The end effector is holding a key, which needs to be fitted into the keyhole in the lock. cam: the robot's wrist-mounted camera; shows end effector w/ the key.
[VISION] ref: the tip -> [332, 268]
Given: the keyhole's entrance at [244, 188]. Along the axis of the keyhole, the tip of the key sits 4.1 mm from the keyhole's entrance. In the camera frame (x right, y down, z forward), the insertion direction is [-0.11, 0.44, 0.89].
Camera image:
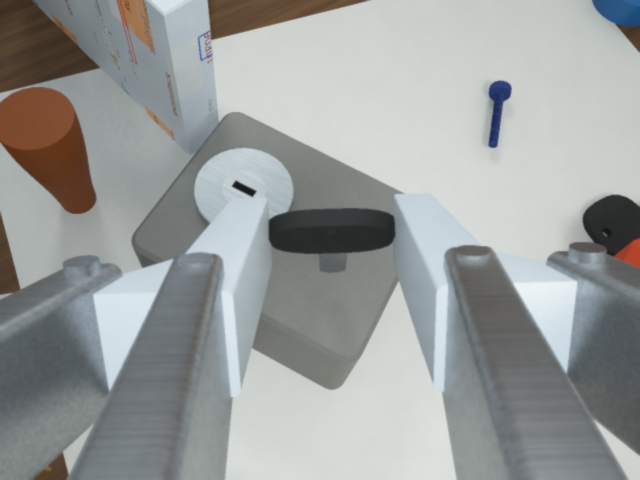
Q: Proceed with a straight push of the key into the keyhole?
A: No. Tilt the key's upper end 6 degrees to the right and 13 degrees away from the viewer, pivoting on its tip. Roll it 29 degrees clockwise, as seen from its upper end. Shift the key 28.0 mm to the left and 25.3 mm away from the viewer. Then guide it straight in.
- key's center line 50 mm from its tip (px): [331, 224]
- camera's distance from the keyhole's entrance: 17.9 cm
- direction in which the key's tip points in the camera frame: [0.01, 0.23, 0.97]
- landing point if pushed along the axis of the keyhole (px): [330, 274]
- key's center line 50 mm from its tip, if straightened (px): [360, 174]
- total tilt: 15 degrees
